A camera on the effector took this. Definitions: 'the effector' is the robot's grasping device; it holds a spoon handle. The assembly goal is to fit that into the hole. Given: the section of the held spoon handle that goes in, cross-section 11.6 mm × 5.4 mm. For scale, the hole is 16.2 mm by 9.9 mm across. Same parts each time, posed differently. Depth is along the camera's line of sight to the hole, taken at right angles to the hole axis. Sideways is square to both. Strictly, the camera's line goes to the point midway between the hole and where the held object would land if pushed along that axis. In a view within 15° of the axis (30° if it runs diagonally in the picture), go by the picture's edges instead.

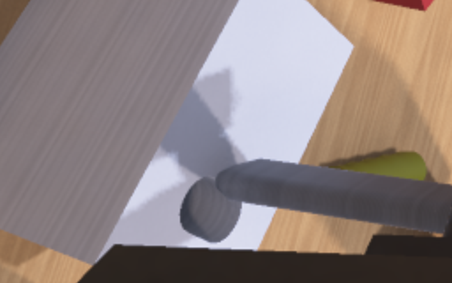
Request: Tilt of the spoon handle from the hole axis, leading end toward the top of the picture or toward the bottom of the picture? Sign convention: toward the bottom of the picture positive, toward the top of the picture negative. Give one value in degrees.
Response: +7
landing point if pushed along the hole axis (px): (225, 175)

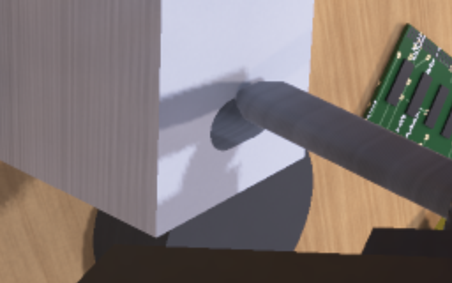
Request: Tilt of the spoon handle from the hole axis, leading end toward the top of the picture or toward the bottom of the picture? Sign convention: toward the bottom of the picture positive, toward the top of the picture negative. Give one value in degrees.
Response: -3
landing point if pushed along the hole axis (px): (245, 91)

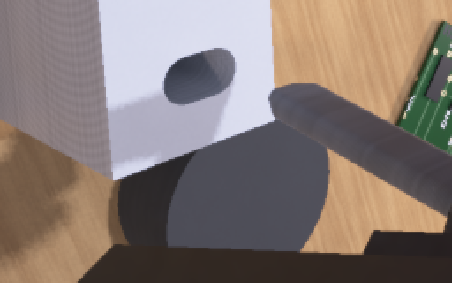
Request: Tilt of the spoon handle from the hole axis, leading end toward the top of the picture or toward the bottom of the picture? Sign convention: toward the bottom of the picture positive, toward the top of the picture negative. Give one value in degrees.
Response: -6
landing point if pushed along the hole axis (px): (220, 69)

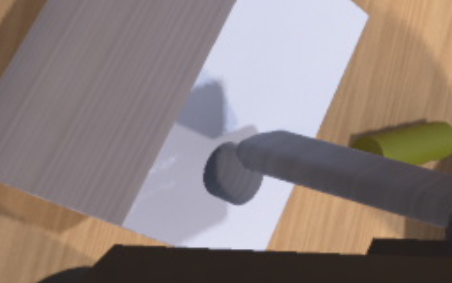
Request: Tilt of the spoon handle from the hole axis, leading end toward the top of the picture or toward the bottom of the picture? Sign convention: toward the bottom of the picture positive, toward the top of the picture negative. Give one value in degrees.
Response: 0
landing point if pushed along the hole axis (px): (239, 142)

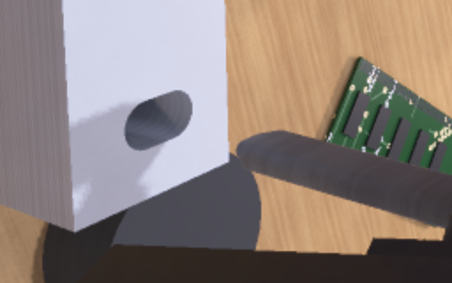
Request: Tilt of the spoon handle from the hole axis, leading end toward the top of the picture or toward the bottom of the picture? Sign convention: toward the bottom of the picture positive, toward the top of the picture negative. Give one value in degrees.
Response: 0
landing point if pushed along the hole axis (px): (159, 119)

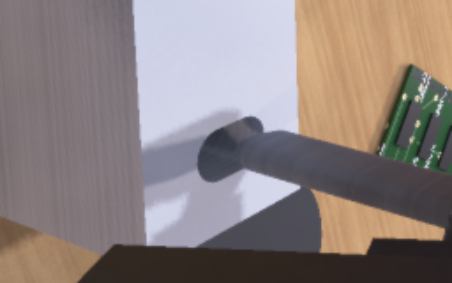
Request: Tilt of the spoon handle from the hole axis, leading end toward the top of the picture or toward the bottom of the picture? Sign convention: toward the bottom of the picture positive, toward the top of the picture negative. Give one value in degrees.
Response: 0
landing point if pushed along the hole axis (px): (243, 143)

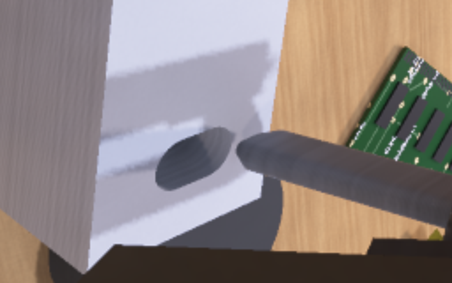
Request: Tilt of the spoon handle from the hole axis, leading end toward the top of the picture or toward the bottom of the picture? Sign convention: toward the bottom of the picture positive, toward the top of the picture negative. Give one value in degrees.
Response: +11
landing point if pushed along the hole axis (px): (240, 139)

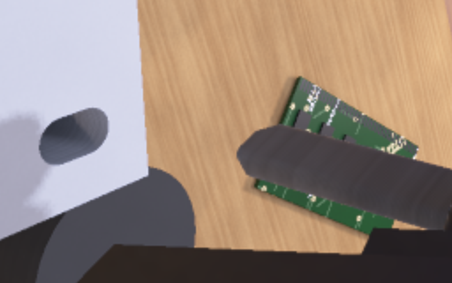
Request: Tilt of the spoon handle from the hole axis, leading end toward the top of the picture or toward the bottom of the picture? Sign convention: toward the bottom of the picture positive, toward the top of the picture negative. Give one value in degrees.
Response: -2
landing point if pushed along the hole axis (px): (74, 106)
